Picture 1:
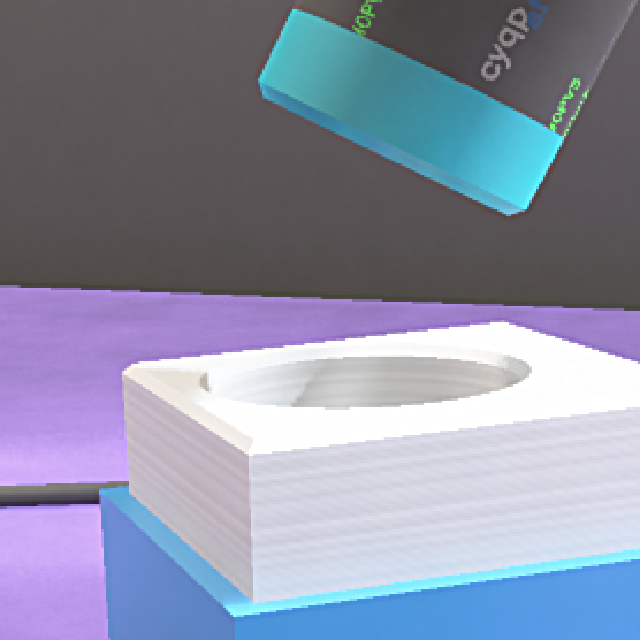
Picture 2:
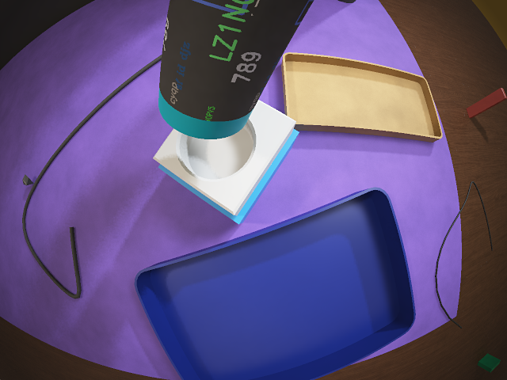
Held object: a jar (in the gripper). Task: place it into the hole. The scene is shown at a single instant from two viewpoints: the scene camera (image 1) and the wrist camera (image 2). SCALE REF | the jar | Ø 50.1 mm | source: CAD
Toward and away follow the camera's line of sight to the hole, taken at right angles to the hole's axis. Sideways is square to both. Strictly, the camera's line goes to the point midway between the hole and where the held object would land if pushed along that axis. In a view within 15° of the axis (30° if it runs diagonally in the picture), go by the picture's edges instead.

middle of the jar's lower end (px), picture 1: x=385, y=156
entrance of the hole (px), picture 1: x=362, y=373
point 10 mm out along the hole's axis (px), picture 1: x=361, y=316
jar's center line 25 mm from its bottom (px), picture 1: x=456, y=15
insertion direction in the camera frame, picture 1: [0.07, 0.95, 0.29]
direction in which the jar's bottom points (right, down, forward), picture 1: [-0.42, 0.86, 0.29]
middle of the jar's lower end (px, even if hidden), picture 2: x=204, y=105
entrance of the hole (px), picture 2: x=214, y=140
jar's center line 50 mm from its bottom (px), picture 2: x=230, y=22
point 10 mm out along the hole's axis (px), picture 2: x=211, y=135
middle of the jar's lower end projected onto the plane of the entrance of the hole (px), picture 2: x=215, y=130
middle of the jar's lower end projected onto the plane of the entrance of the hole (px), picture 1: x=388, y=365
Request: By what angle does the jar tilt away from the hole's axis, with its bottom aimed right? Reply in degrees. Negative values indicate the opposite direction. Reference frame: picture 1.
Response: -28
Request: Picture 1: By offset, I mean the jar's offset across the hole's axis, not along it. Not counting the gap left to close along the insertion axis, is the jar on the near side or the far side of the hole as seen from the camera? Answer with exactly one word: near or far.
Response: far
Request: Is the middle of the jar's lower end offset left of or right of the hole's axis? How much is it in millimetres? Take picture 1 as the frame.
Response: right, 4.5 mm
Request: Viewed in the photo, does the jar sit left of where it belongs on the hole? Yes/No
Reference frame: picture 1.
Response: No
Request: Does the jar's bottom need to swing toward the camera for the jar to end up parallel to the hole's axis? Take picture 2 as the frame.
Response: no
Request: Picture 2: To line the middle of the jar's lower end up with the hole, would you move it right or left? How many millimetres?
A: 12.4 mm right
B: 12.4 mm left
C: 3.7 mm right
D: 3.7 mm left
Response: D
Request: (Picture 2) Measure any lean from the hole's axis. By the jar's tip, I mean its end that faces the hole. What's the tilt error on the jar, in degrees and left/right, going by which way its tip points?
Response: 28° left
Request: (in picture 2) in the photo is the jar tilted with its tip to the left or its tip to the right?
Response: left
